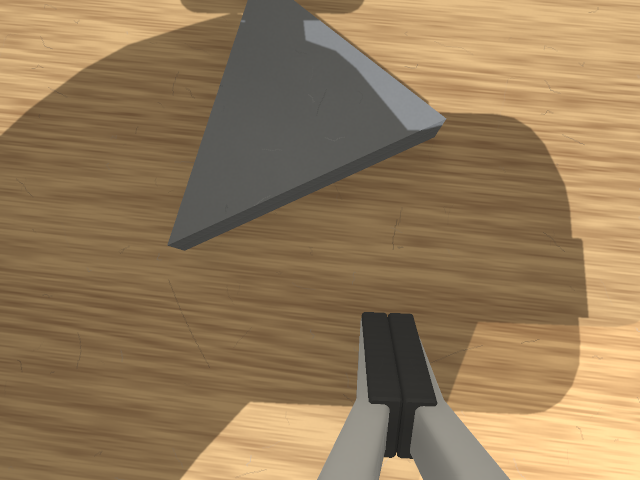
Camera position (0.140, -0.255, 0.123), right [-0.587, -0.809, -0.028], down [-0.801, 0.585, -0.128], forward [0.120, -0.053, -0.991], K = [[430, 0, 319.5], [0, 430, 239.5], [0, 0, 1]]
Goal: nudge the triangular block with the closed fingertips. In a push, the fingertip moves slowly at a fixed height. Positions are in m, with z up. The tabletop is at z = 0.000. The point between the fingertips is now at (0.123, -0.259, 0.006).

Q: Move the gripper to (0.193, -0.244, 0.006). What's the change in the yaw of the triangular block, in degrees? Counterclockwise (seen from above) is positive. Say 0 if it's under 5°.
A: -38
